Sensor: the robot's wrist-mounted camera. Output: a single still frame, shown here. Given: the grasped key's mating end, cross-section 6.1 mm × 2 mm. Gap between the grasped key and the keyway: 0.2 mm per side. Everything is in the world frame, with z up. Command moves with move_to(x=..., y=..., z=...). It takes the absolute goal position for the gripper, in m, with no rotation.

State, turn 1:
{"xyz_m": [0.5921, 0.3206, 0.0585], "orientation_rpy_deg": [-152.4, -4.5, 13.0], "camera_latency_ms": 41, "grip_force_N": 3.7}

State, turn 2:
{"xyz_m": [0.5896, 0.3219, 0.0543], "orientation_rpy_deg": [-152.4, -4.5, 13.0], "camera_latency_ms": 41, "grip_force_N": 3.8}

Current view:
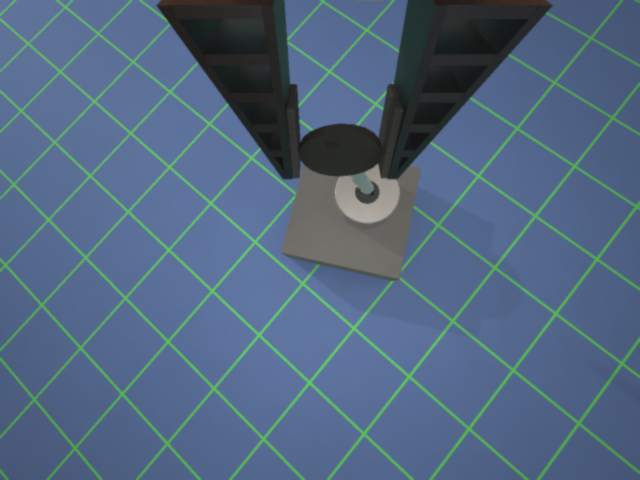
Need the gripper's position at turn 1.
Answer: [0.5921, 0.3206, 0.0585]
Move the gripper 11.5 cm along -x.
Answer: move_to(x=0.4746, y=0.3219, z=0.0543)
